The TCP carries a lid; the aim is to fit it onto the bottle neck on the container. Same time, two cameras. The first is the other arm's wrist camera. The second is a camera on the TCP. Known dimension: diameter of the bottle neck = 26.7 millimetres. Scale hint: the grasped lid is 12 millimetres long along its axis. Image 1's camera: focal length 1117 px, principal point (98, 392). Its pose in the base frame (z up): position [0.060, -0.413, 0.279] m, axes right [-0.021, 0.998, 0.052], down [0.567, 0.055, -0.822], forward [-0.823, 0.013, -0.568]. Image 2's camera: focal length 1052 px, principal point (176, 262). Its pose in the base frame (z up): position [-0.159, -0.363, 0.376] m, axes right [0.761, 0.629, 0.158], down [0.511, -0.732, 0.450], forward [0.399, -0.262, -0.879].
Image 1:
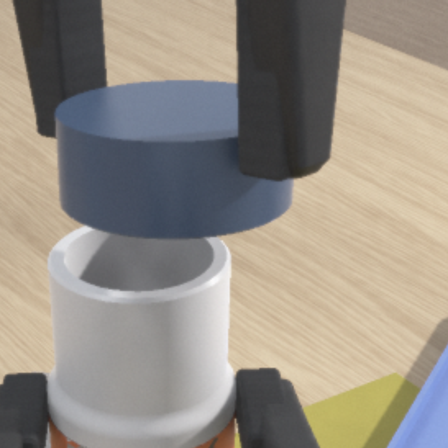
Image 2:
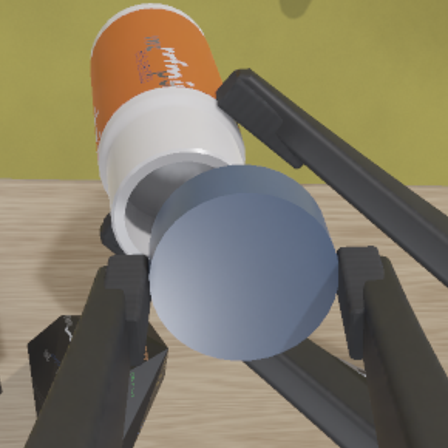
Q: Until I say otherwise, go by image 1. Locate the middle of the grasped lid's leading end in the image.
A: (175, 199)

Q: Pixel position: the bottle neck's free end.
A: (138, 254)

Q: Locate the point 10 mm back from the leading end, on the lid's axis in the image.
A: (175, 125)

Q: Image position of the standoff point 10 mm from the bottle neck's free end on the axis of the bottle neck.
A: (137, 191)

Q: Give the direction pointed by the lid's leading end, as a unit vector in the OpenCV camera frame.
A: [0.03, 0.88, 0.48]

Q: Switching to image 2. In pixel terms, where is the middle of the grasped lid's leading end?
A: (238, 247)

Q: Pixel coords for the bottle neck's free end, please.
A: (184, 215)

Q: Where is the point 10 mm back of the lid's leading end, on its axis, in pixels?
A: (243, 273)

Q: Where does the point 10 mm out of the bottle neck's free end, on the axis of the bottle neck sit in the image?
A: (190, 243)

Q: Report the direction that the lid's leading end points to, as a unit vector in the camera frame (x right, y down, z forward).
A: [-0.02, -0.46, 0.89]

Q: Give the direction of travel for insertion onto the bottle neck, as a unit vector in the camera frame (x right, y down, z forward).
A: [-0.10, -0.51, 0.85]

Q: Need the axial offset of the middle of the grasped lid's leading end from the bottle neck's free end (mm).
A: 11.7 mm

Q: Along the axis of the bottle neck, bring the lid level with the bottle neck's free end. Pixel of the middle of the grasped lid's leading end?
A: (229, 215)

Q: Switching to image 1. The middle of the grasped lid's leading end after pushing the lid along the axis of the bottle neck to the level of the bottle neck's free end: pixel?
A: (175, 275)

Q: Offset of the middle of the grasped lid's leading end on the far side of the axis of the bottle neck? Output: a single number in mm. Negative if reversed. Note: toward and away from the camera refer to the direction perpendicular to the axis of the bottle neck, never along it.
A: -6.5

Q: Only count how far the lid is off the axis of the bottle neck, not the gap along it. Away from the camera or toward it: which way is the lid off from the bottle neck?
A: toward

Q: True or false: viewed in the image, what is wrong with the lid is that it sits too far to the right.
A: True

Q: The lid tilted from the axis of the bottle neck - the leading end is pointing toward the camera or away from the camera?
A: Toward

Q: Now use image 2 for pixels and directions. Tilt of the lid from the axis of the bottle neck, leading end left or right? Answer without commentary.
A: Right

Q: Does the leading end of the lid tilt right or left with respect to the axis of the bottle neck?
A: Right
